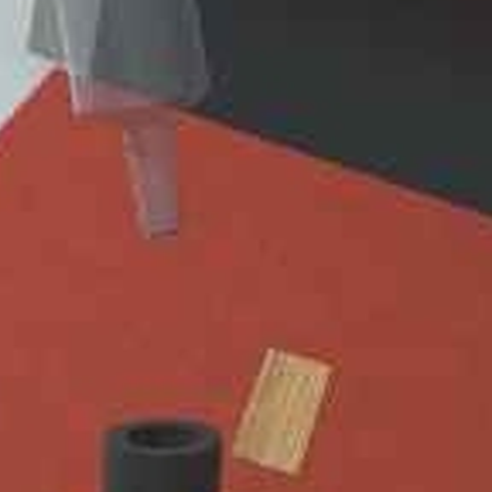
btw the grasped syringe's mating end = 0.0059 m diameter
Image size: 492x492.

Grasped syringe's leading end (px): [164, 233]
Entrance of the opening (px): [163, 436]
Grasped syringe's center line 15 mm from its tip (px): [144, 108]
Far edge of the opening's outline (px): [163, 425]
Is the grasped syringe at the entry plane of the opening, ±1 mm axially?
No
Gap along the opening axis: 23 mm
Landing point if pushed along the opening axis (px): [160, 421]
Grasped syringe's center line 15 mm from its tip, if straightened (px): [164, 107]
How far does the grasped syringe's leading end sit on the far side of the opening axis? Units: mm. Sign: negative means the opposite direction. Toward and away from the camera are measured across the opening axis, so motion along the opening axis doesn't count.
6
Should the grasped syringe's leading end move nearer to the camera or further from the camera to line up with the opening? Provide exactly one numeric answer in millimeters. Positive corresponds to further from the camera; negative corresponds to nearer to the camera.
-6
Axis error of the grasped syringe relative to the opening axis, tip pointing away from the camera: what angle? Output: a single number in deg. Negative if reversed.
-2
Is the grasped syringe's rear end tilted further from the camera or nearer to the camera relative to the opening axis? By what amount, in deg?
2° further
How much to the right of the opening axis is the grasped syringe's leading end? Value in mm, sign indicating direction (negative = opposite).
0
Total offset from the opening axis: 6 mm
